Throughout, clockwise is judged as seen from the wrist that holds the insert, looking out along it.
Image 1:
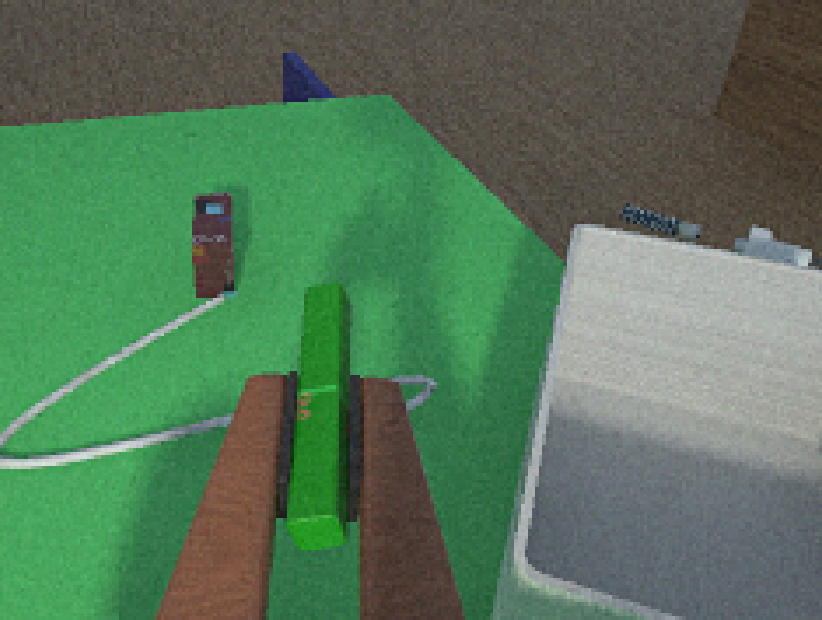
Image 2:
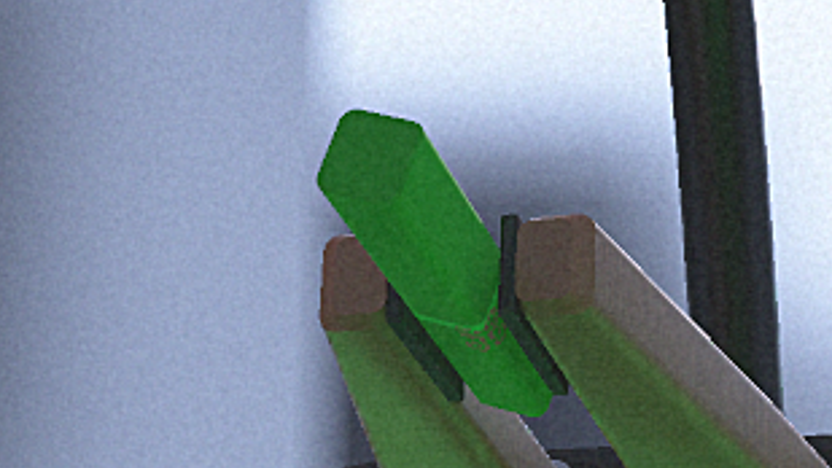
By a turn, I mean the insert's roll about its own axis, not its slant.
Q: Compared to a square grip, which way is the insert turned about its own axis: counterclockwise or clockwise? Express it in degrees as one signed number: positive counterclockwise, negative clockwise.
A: +19
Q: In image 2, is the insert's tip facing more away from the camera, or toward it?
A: Toward
